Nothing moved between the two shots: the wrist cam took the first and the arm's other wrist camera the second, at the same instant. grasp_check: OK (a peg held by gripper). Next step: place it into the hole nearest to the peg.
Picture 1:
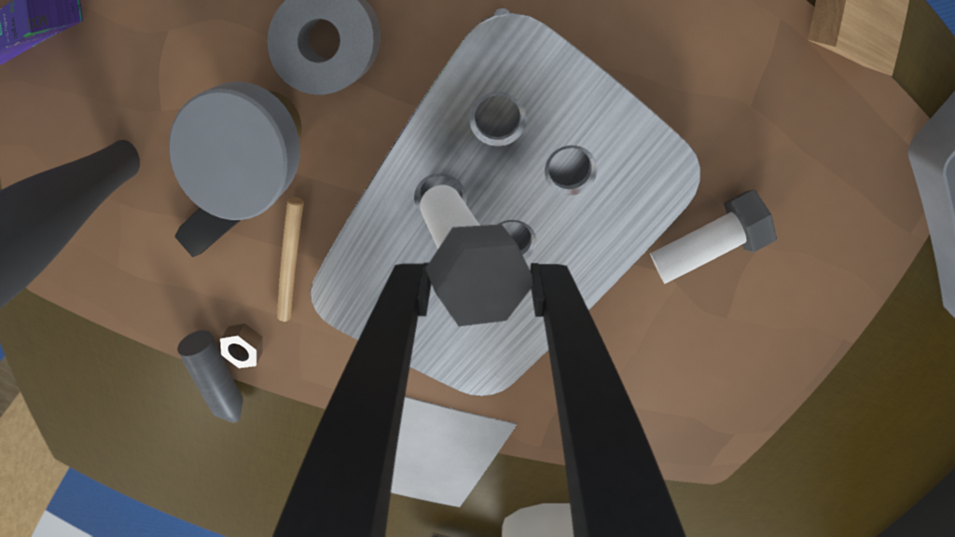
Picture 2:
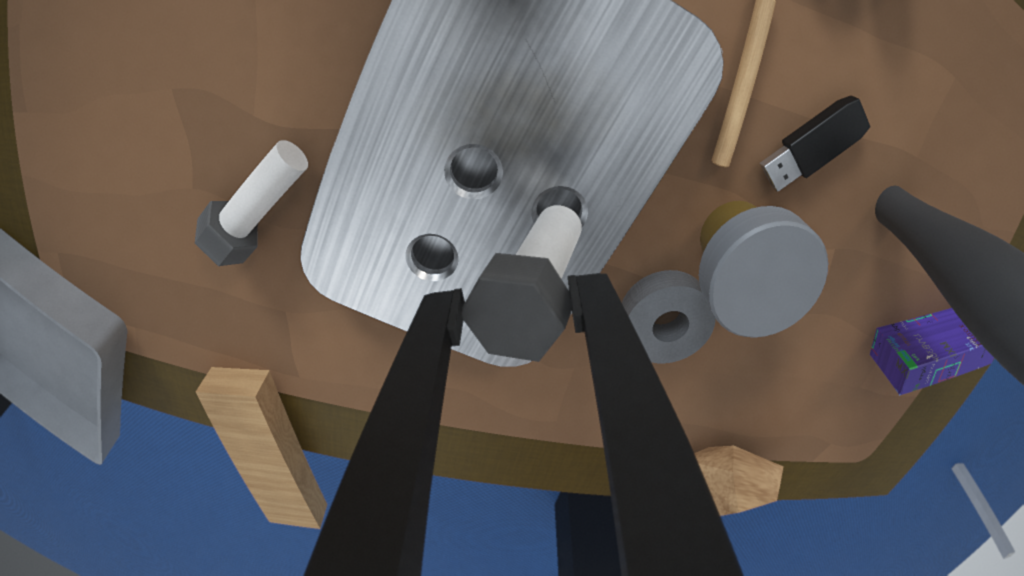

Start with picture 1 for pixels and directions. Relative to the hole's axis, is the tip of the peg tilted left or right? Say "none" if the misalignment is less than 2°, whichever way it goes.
left
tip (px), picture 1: (440, 204)
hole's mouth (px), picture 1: (440, 198)
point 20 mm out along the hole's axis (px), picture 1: (435, 224)
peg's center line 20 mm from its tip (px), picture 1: (455, 231)
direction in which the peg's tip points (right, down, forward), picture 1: [-0.29, -0.51, 0.81]
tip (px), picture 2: (559, 225)
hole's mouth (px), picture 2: (559, 212)
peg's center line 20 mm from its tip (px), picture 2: (543, 257)
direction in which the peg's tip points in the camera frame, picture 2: [0.30, -0.53, 0.79]
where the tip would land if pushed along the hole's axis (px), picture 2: (557, 215)
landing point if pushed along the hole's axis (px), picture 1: (442, 195)
